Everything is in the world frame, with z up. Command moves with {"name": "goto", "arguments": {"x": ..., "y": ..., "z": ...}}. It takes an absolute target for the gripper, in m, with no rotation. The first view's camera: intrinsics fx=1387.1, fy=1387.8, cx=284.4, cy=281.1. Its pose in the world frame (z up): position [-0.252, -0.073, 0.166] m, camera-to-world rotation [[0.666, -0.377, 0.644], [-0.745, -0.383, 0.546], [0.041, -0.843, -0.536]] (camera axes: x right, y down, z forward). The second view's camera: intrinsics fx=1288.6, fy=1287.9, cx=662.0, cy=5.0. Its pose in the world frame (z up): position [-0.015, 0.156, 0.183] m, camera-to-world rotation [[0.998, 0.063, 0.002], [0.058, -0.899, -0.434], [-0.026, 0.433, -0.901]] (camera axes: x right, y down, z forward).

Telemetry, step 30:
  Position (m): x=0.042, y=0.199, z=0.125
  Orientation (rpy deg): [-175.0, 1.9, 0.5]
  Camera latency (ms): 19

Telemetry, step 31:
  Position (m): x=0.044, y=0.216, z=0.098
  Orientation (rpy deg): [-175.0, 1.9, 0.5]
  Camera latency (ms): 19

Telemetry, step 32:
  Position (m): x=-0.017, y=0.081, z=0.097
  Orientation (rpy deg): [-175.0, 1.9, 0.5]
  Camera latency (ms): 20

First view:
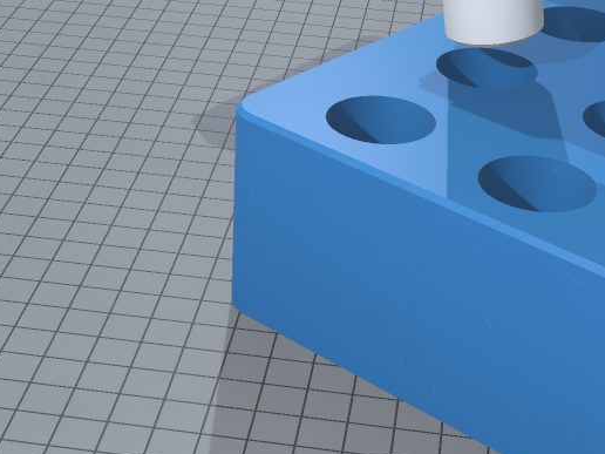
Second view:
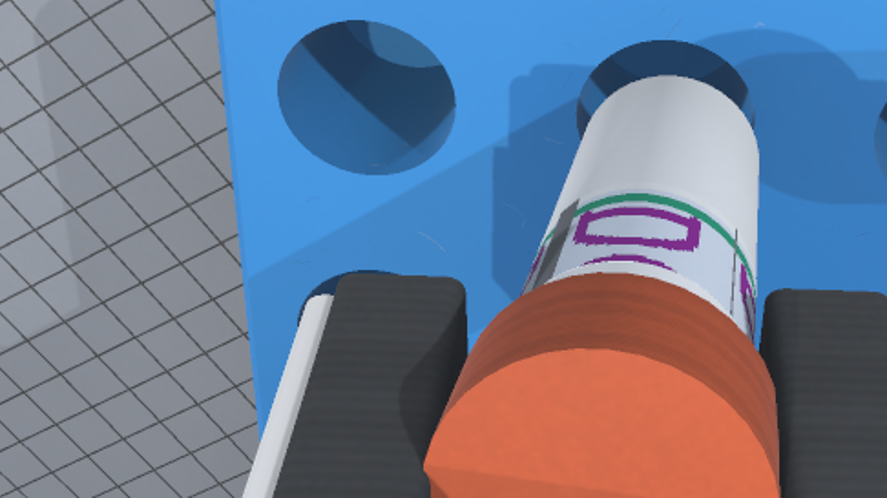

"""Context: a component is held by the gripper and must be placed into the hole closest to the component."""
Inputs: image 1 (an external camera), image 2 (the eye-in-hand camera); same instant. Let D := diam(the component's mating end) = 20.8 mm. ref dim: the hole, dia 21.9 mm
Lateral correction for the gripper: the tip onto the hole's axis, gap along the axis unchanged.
{"name": "goto", "arguments": {"x": -0.018, "y": 0.081, "z": 0.097}}

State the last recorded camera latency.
20 ms

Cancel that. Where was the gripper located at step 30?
x=0.042, y=0.199, z=0.125

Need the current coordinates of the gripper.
x=-0.017, y=0.081, z=0.097

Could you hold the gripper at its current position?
{"name": "goto", "arguments": {"x": -0.017, "y": 0.081, "z": 0.097}}
